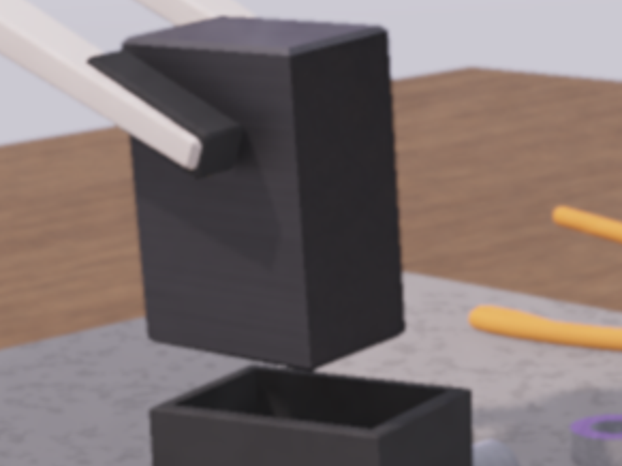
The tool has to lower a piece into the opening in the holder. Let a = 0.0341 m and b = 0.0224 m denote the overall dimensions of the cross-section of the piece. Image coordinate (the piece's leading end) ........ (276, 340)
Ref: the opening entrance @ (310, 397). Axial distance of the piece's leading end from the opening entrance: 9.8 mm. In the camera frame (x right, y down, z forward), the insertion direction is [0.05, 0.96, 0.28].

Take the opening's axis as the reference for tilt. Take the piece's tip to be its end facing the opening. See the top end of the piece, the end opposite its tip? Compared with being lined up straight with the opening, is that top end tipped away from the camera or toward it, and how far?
Toward the camera, 2 degrees.

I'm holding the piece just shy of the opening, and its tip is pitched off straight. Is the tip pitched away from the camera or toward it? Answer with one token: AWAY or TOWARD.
AWAY

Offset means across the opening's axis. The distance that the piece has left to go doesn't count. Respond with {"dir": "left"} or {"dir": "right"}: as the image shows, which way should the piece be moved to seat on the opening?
{"dir": "right"}

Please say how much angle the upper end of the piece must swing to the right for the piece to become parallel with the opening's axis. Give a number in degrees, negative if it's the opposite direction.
1

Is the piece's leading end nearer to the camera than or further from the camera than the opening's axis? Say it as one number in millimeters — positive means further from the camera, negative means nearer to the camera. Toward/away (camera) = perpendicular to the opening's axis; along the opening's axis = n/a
-1.1

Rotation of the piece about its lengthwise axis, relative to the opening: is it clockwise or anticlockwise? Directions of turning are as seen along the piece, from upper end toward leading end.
clockwise

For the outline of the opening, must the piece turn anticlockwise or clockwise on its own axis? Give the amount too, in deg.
anticlockwise, 10°
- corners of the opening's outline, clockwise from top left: (171, 405), (255, 368), (449, 390), (371, 429)
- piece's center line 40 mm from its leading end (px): (257, 84)
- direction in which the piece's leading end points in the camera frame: [0.07, 0.95, 0.31]
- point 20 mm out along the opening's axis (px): (305, 273)
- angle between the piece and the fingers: 67°
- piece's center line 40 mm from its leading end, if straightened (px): (263, 83)
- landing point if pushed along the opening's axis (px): (278, 400)
